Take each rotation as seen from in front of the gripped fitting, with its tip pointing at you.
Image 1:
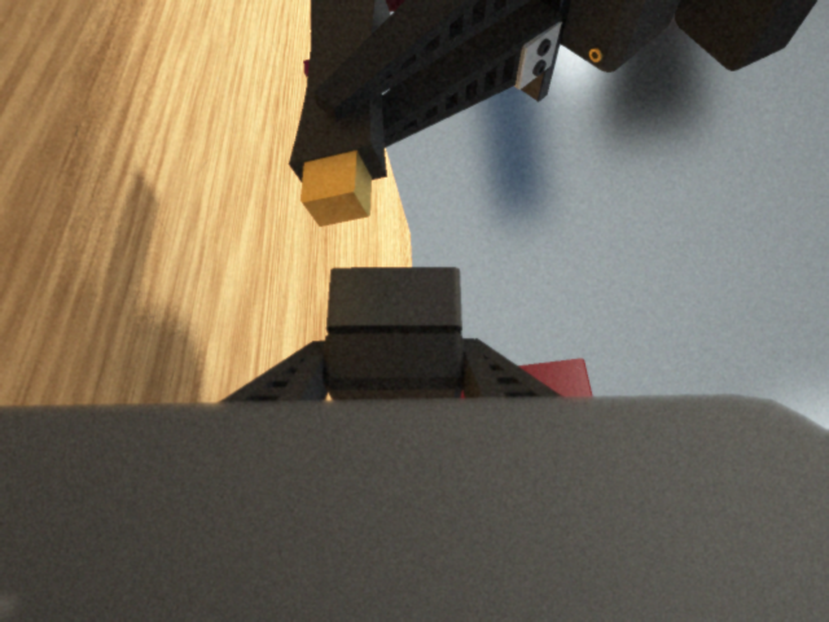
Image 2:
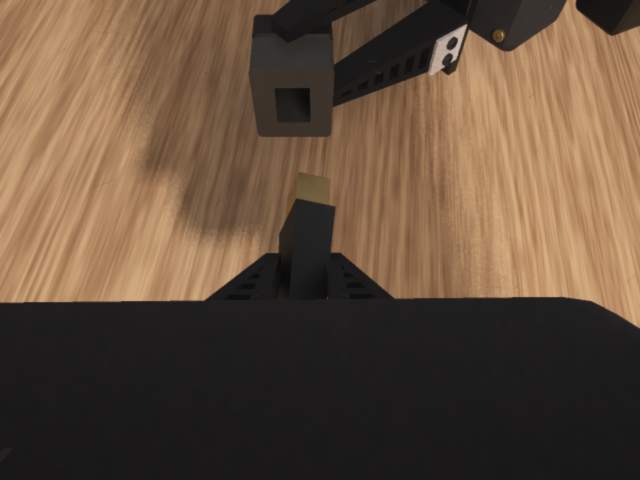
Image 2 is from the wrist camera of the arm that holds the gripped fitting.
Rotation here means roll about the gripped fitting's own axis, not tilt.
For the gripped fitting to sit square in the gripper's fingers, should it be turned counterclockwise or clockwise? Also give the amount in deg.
Clockwise, 16 degrees
